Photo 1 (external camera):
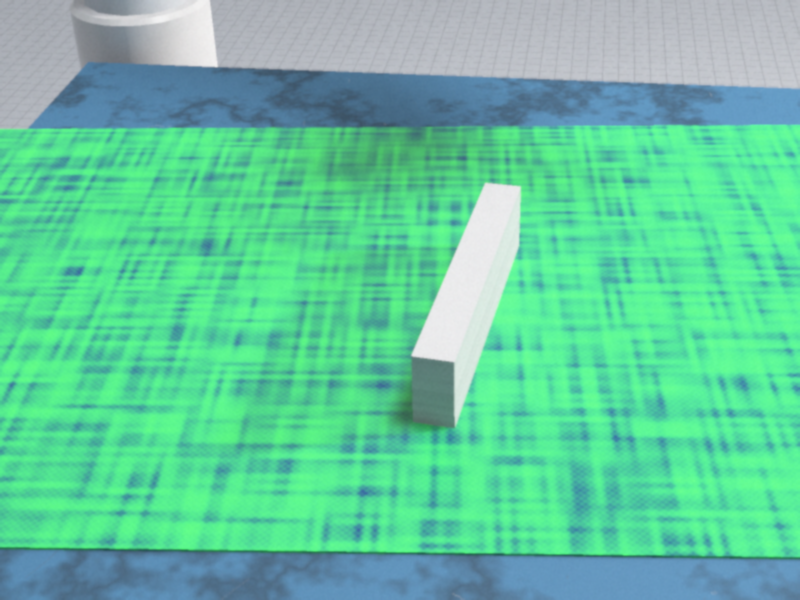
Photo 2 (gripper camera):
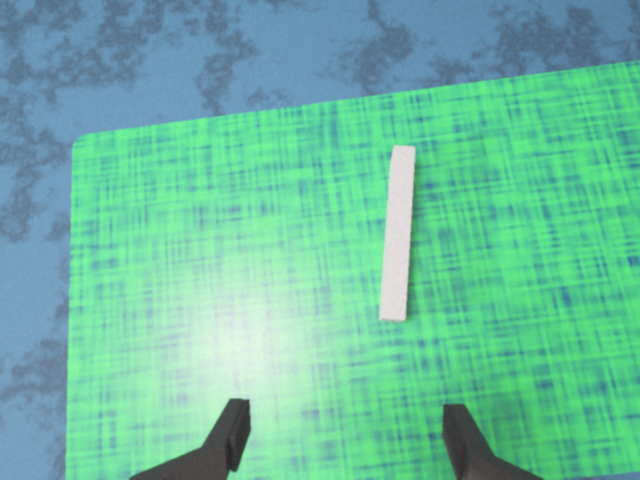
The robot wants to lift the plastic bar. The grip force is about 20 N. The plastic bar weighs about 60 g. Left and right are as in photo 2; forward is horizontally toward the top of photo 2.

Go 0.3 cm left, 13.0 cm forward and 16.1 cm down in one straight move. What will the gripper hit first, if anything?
The plastic bar
